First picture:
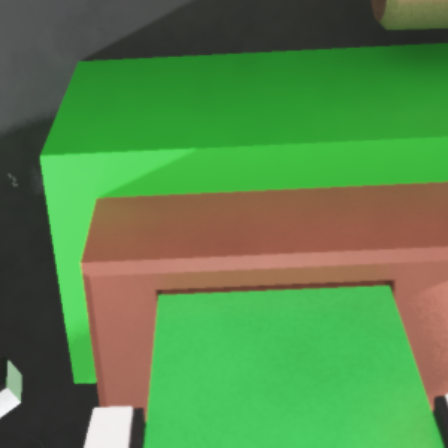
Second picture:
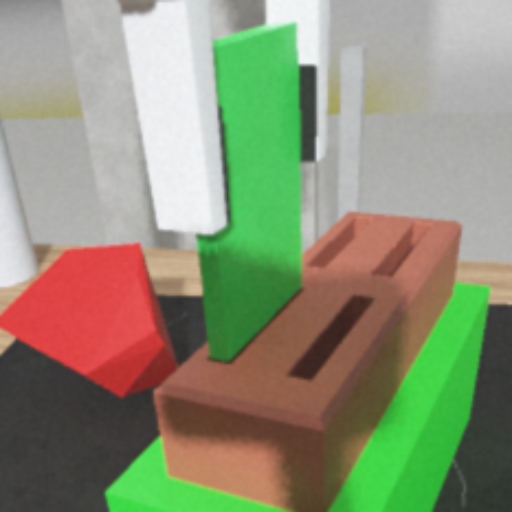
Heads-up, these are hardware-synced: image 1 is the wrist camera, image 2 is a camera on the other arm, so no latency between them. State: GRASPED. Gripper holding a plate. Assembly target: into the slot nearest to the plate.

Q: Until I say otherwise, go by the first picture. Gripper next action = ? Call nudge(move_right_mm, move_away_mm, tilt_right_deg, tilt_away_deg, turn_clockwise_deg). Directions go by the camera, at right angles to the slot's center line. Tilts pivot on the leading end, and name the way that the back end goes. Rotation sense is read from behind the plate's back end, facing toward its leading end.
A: nudge(0.3, -0.1, 0, 0, 0)
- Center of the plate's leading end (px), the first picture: (273, 300)
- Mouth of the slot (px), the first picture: (275, 299)
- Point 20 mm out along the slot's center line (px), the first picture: (285, 378)
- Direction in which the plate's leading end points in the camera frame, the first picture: [0.01, -0.39, 0.92]
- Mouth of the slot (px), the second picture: (260, 319)
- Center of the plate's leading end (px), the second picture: (260, 319)
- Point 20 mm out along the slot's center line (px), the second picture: (256, 237)
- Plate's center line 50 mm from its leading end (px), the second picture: (245, 83)
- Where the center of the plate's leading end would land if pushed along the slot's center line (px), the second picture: (260, 320)
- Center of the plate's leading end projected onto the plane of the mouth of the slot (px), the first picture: (273, 299)
